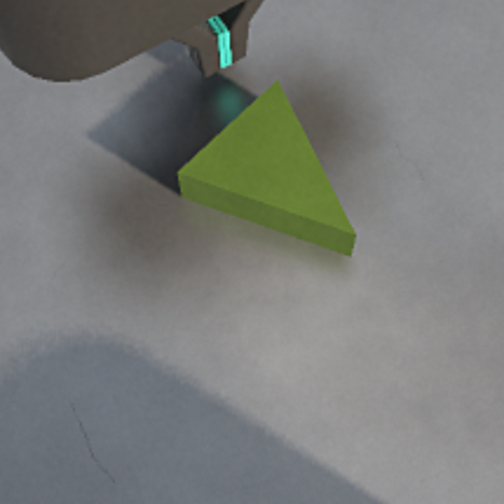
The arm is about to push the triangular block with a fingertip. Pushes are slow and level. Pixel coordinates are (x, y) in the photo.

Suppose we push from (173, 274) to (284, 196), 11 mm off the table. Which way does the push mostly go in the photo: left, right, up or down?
right

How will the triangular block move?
It slides, and turns counterclockwise by about 30° (seen from above).
